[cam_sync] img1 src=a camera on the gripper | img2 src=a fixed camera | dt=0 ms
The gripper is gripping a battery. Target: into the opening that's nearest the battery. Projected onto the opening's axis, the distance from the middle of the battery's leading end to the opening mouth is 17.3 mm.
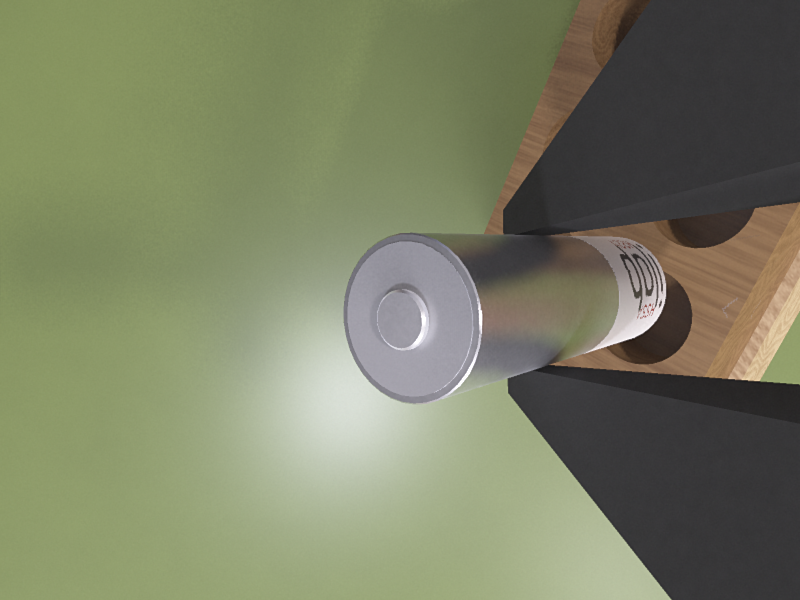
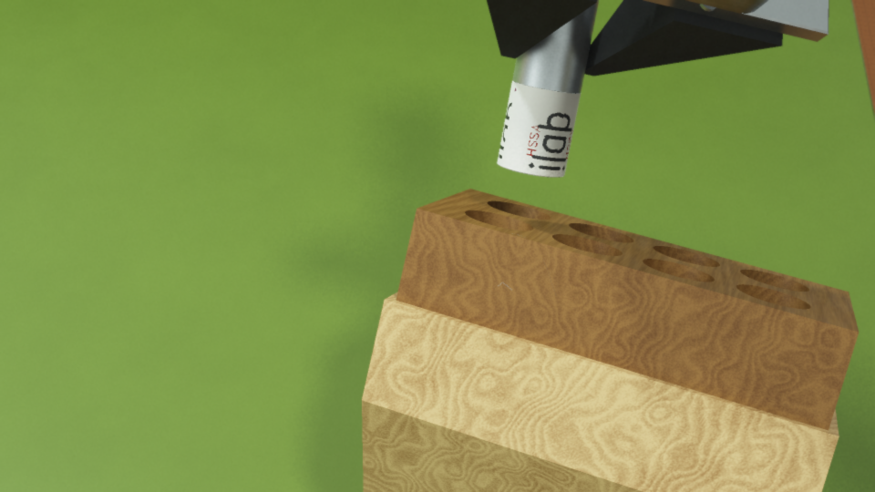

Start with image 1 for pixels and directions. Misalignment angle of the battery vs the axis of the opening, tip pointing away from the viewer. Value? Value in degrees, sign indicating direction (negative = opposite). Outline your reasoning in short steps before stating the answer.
Tip at (613, 289)
50 mm back along its center line: (488, 307)
If it were straight, that would be at (487, 288)
The difference has a component of 0.3 px toward the viewer
At about 6.03 px/mm, that's 0.3 / 6.03 = 0.0 mm
Its tail end leans asin(0.0 / 50) = 0° that way
Answer: 0
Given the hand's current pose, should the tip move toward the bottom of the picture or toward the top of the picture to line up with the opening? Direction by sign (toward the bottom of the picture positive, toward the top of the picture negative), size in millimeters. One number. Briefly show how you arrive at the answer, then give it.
Tip at (613, 289), opening at (640, 315)
Gap along the axis ≈ 17.3 mm
Pushed straight in, it lands at (641, 289)
Its miss has a component of 26.4 px toward the top of the picture
Scale that way ≈ 4.51 px/mm
Offset = 26.4 / 4.51 = 5.9 mm
Answer: 5.9
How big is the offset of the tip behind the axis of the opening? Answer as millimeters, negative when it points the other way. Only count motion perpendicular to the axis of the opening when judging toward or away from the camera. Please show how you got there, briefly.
Image 1: tip at (613, 289), opening at (640, 315)
Image 2: tip at (530, 170), opening at (499, 220)
Let g be the gap along the axis, d the offset away from image 1's camera, and s the offset downward in image 1
s ≈ -5.8 mm
In image 1 it looks 4.7 mm out along the axis: 0.32 g + 0.95 d + 0.05 s = 4.7
In image 2 it looks 17.3 mm out along the axis: 0.98 g + 0.17 d - 0.05 s = 17.3
Solving: g = 17.5 mm, d = -0.6 mm
Answer: -0.6
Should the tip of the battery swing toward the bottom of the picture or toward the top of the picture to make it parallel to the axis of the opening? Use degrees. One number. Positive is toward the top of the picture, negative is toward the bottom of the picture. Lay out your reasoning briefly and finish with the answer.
Tip at (613, 289)
50 mm back along its center line: (488, 307)
If it were straight, that would be at (487, 288)
The difference has a component of 18.7 px toward the bottom of the picture
At about 6.92 px/mm, that's 18.7 / 6.92 = 2.7 mm
Its tail end leans asin(2.7 / 50) = 3° that way, so its tip points toward the top of the picture
Answer: -3
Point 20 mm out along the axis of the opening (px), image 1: (607, 318)
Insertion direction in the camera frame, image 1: [0.61, -0.01, 0.79]
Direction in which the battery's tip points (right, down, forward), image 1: [0.61, -0.07, 0.79]
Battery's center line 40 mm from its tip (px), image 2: (555, 40)
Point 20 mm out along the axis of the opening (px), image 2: (514, 157)
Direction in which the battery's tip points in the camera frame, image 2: [-0.17, 0.96, 0.21]
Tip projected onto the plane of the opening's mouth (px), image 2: (517, 224)
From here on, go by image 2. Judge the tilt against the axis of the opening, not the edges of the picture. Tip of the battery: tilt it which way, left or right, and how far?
3° to the left
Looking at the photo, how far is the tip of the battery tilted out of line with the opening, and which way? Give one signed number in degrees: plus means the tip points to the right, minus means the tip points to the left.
3°
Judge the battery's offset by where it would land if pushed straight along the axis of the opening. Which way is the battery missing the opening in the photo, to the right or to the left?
It's missing it to the right.
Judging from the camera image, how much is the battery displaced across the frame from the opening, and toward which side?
5.7 mm toward the right
